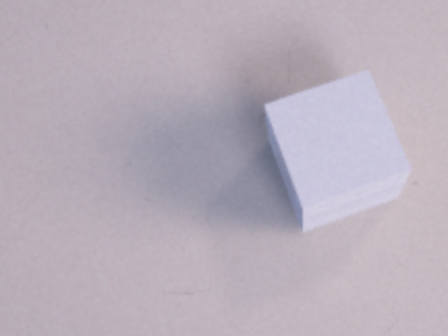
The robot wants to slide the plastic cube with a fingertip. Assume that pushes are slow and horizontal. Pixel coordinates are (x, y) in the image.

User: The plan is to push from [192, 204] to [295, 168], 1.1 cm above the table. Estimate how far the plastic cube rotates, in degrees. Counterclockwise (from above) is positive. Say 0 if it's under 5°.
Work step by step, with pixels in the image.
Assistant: In the image, it goes mostly right.
The center of mass is at [334, 153].
The push's line passes through the center of mass.
Pushing right, through the center of mass, slides it with almost no turn.
Answer: 0
